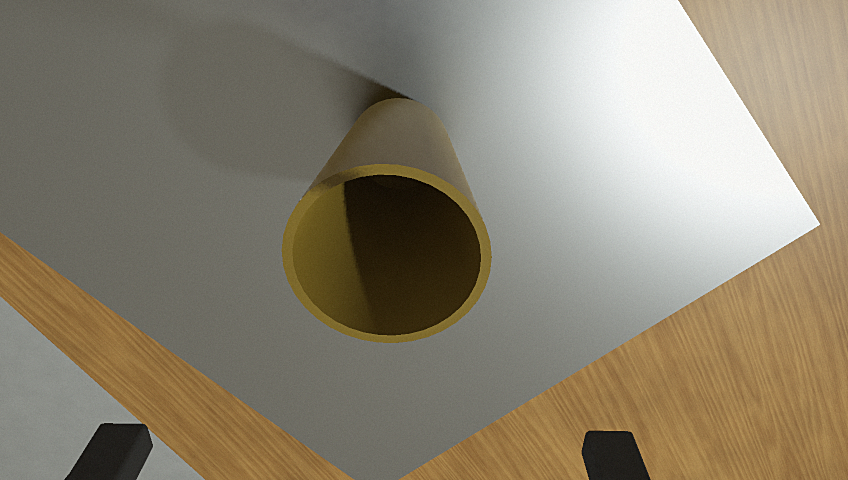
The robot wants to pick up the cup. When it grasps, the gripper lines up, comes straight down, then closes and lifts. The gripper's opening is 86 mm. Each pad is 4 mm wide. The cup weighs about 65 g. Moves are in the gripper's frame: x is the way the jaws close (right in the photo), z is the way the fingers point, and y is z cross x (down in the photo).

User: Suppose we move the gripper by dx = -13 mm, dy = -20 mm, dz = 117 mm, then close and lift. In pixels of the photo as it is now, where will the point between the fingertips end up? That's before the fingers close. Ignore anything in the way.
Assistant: [357, 139]

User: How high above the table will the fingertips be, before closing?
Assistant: 72 mm

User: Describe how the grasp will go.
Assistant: A finger catches its edge, and pushes it aside.

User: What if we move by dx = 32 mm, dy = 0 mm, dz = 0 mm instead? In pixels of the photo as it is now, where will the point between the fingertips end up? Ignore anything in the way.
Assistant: [528, 440]
